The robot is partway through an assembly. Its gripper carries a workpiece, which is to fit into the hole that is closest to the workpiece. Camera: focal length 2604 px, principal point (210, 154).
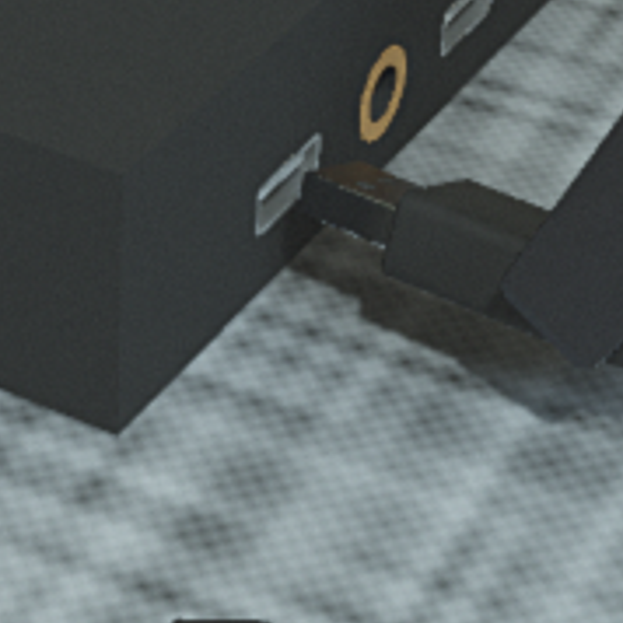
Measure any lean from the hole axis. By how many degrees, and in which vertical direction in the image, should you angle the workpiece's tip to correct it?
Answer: 3° down

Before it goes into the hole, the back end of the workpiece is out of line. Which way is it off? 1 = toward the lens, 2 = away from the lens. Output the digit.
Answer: 1

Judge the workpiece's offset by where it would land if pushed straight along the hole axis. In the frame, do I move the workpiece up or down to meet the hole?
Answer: down

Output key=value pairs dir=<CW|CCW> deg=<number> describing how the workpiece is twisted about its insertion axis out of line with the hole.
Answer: dir=CW deg=22
